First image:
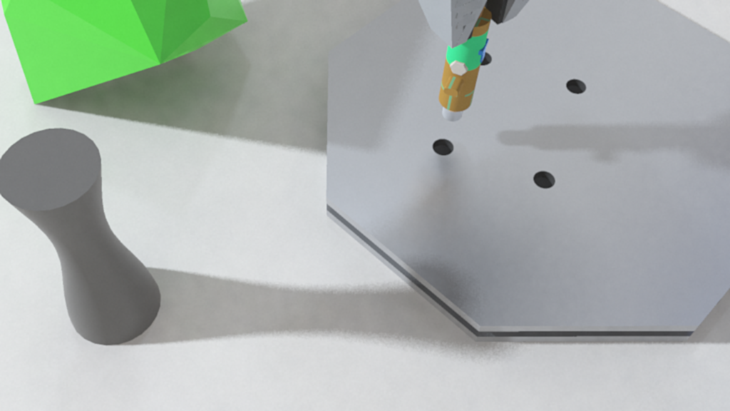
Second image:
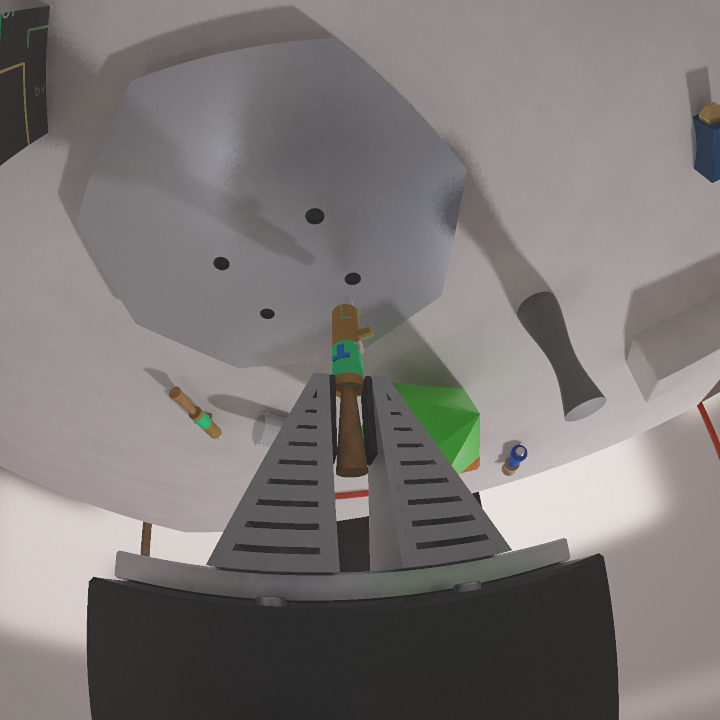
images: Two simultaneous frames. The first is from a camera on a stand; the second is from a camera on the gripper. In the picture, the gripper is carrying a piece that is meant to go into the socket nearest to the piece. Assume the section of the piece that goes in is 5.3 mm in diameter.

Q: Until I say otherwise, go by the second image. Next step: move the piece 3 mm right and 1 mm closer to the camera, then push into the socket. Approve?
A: Yes. It's already straight, so go ahead.
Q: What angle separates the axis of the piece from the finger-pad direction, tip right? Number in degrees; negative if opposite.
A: 0
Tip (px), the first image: [452, 114]
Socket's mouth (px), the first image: [443, 147]
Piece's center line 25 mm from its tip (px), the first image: [466, 44]
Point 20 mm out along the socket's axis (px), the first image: [451, 97]
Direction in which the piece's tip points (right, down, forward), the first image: [-0.05, 0.58, 0.82]
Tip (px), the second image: [344, 301]
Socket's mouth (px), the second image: [352, 278]
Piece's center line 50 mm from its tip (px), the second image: [350, 444]
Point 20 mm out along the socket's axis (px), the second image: [357, 320]
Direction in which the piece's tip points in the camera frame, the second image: [-0.06, -0.80, 0.60]
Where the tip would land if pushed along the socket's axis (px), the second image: [343, 282]
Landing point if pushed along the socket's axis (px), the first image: [448, 137]
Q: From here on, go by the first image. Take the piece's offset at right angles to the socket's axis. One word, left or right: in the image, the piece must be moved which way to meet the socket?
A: left
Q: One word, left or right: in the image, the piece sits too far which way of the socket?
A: right
